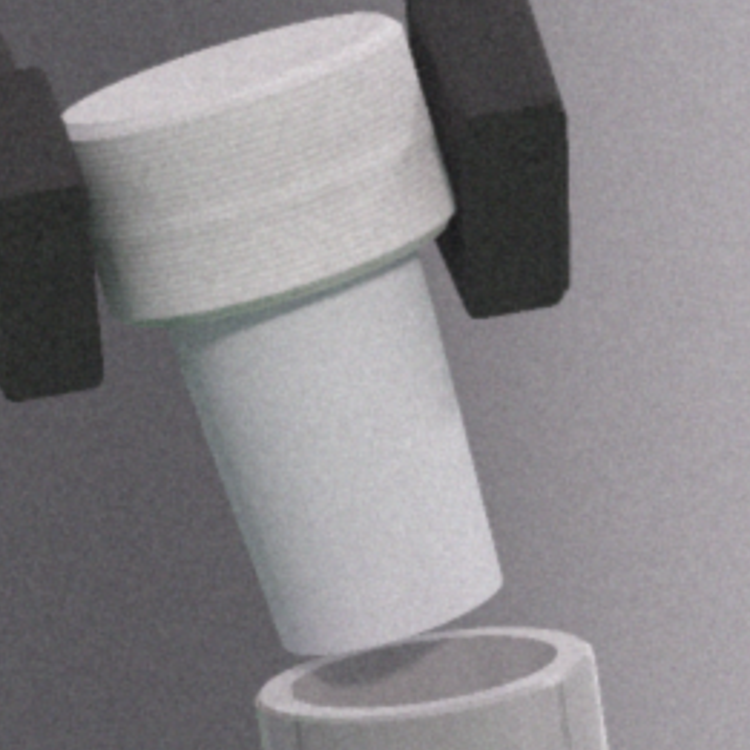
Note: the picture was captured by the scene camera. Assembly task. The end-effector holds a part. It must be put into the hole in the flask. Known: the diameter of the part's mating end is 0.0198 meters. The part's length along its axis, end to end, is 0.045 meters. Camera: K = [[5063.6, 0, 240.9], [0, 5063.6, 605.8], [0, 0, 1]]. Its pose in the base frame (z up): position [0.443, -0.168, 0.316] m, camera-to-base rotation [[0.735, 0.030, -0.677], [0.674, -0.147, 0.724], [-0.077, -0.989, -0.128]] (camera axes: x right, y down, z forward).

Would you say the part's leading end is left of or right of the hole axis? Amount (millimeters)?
Left, 2 mm
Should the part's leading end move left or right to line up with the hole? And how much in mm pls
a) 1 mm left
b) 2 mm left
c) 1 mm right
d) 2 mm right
d
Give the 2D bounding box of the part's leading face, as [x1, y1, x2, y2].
[283, 568, 502, 655]
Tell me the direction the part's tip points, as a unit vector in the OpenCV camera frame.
[0.30, 0.93, 0.24]
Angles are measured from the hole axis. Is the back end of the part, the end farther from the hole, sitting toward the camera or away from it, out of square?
Toward the camera
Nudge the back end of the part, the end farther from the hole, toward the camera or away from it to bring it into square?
Away from it
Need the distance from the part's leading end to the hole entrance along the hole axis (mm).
3 mm
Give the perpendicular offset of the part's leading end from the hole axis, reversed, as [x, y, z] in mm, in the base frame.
[7.2, -5.5, -0.6]
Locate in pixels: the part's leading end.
[392, 611]
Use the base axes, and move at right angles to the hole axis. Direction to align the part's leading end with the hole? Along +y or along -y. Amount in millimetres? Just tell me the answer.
-y, 6 mm
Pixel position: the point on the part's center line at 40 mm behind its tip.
[240, 124]
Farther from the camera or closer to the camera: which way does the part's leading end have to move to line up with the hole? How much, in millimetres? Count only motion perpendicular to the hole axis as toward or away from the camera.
Closer, 9 mm
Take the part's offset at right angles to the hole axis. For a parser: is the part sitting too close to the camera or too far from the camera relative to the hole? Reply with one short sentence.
It is too far from the camera.
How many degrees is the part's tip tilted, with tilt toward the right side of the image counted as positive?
8°
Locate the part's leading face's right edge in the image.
[502, 578]
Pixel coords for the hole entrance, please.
[423, 671]
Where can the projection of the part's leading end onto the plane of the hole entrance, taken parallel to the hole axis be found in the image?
[398, 648]
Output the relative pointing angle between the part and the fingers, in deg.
64 degrees
